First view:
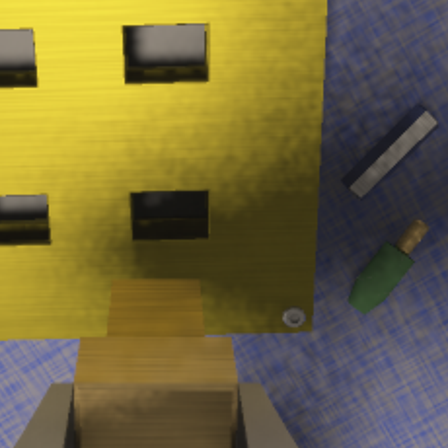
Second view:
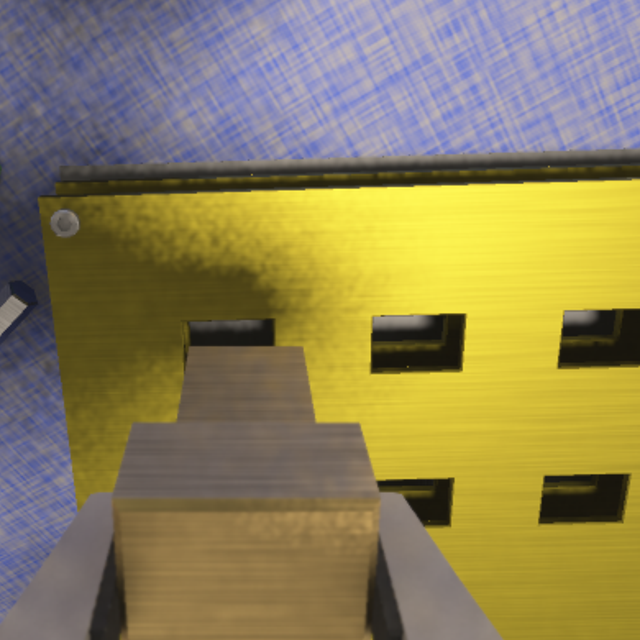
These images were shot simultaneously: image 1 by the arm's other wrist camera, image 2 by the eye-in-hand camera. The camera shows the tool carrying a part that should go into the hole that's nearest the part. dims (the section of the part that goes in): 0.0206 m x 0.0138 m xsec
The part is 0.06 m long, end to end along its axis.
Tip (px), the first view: (155, 305)
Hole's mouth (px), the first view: (170, 216)
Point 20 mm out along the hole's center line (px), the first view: (171, 245)
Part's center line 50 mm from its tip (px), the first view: (155, 423)
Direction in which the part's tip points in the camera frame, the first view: [0.00, -0.42, 0.91]
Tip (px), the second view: (246, 380)
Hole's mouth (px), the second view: (229, 349)
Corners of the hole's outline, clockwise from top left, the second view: (182, 322), (273, 320), (274, 375), (185, 378)
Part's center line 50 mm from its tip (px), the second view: (246, 556)
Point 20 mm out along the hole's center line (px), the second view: (227, 387)
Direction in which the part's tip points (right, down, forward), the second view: [0.00, -0.35, 0.94]
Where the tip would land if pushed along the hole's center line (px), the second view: (246, 312)
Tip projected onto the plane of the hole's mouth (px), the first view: (155, 247)
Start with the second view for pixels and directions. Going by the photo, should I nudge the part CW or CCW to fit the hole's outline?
Nudge it 2° CCW.
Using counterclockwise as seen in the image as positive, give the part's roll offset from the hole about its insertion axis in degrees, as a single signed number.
-2
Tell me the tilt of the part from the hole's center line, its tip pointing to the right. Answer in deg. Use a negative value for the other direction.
0
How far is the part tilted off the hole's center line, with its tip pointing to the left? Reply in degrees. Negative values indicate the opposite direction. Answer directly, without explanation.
0
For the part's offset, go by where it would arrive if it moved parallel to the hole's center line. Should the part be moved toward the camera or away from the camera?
away from the camera
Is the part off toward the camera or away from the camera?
toward the camera
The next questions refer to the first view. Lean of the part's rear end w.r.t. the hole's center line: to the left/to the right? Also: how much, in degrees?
0°
